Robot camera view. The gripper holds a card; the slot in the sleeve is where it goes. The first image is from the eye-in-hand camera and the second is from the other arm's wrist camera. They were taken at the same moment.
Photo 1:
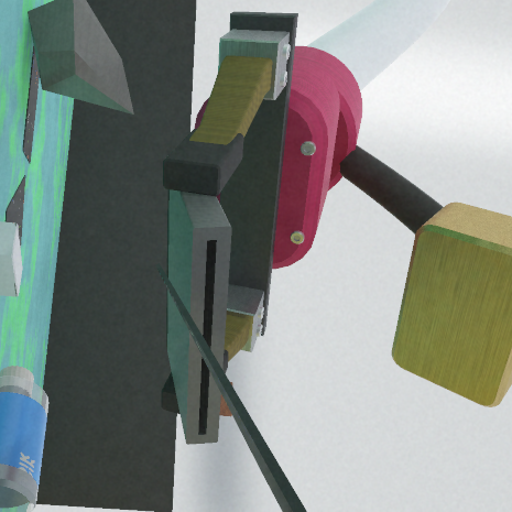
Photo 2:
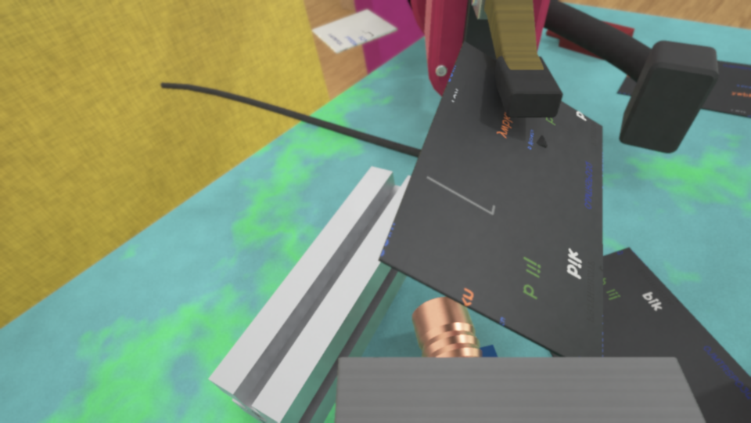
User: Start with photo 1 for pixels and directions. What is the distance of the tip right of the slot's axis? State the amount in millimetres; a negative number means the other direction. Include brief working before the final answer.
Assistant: Tip at (213, 373), slot at (206, 346)
Gap along the axis ≈ 9.2 mm
Pushed straight in, it lands at (205, 345)
Its miss has a component of 1.4 px left
Scale that way ≈ 4.41 px/mm
Offset = 1.4 / 4.41 = 0.3 mm
So: -0.3

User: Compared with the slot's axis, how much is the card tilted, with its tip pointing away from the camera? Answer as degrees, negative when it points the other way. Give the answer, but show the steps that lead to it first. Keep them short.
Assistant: If it were straight, the card would be seen about 43° from end-on
It's seen about 26° from end-on
Its rear end leans 43 - 26 = 17° towards the camera, so its tip points away from the camera
So: 17

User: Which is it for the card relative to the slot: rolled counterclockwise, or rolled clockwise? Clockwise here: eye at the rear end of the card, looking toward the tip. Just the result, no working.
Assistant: Counterclockwise

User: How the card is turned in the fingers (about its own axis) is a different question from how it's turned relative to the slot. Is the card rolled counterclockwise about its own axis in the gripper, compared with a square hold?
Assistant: Yes

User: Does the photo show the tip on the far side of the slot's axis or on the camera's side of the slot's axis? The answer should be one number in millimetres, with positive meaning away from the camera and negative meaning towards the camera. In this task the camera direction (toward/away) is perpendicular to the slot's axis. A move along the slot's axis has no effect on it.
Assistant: -0.3

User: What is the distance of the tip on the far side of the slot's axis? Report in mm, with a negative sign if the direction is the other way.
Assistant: -0.3
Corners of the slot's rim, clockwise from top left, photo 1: (207, 241), (216, 241), (206, 433), (198, 433)
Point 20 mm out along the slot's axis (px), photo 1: (225, 411)
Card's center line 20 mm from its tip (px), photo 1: (237, 417)
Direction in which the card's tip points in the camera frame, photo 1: [-0.07, -0.14, 0.99]
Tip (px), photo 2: (494, 321)
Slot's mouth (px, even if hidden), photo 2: (501, 365)
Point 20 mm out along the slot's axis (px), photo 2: (484, 274)
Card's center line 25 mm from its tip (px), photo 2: (510, 227)
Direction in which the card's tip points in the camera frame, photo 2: [-0.32, 0.74, -0.60]
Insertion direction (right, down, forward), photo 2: [-0.01, 0.76, -0.65]
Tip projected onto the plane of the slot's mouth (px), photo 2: (502, 366)

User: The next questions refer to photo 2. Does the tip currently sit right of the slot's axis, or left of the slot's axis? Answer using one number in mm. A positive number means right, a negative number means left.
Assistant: 0.1
